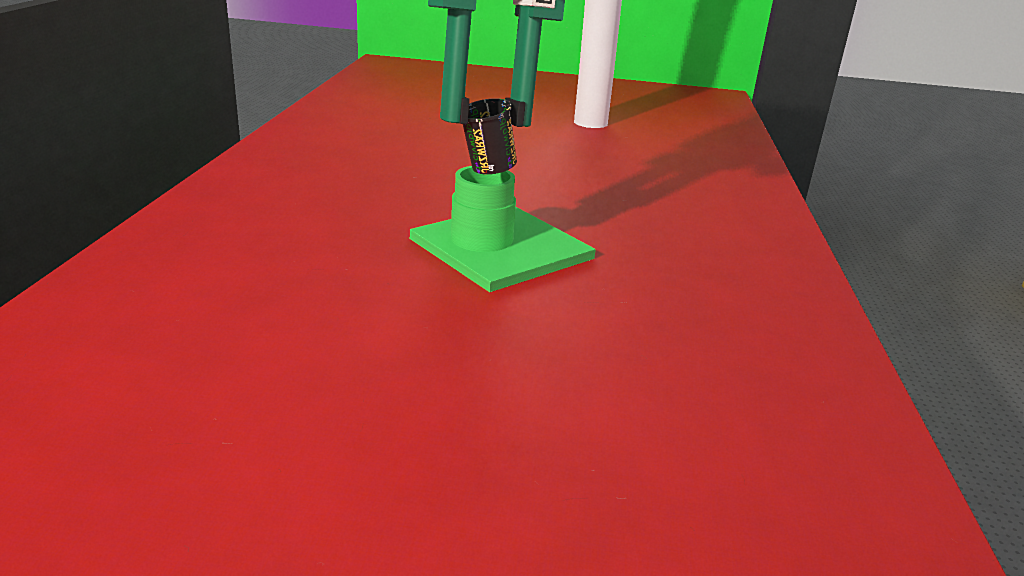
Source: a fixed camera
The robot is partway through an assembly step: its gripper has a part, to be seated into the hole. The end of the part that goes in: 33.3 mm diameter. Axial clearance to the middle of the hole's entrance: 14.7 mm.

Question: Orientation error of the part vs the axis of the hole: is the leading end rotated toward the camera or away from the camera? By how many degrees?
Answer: away, 5°
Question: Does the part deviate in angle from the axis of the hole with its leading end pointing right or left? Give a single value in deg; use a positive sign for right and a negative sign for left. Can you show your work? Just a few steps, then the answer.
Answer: Leading end at [494, 164]
30 mm back along its center line: [487, 126]
If it were straight, that would be at [496, 124]
The difference has a component of 9.0 px left
At about 1.39 px/mm, that's 9.0 / 1.39 = 6.5 mm
Its top leans asin(6.5 / 30) = 13° that way, so its leading end points right
So: 13
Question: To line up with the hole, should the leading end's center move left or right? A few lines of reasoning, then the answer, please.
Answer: Leading end at [494, 164], hole at [485, 175]
Gap along the axis ≈ 14.7 mm
Pushed straight in, it lands at [493, 183]
Its miss has a component of 8.5 px right
Scale that way ≈ 1.33 px/mm
Offset = 8.5 / 1.33 = 6.4 mm
So: left
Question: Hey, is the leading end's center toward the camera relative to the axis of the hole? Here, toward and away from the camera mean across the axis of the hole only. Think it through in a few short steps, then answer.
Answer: Leading end at [494, 164], hole at [485, 175]
Gap along the axis ≈ 14.7 mm
Pushed straight in, it lands at [493, 183]
Its miss has a component of 7.2 px toward the camera
Scale that way ≈ 0.47 px/mm
Offset = 7.2 / 0.47 = 15.3 mm
So: yes
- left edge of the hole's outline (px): [460, 173]
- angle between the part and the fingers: 21°
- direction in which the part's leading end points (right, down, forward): [0.15, 0.83, 0.54]
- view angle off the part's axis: 66°
